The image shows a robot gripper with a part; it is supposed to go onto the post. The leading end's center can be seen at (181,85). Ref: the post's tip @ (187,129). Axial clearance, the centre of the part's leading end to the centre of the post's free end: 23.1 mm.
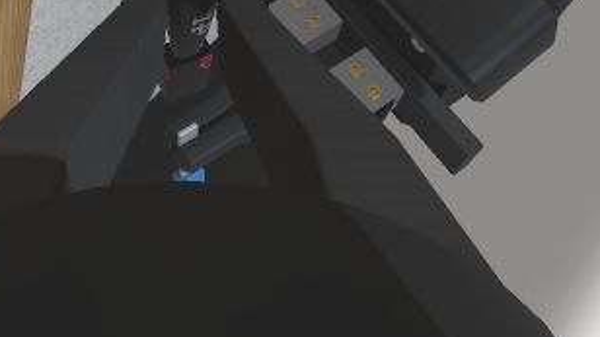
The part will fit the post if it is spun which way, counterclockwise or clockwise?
counterclockwise
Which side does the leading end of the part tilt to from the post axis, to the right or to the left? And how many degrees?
3° left
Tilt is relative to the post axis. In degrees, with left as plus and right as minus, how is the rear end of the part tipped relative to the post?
-3°
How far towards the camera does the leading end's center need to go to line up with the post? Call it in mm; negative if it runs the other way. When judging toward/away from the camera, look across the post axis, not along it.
2
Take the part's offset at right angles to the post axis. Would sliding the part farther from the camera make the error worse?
Yes
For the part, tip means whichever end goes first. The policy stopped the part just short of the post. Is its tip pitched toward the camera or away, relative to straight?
Its tip is pitched away from the camera.
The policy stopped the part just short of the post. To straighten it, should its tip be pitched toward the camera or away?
Its tip should be pitched toward the camera.
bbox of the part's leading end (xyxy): [157, 66, 206, 104]
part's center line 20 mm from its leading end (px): (185,51)
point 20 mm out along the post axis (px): (186,98)
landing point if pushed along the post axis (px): (182,121)
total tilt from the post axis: 5°
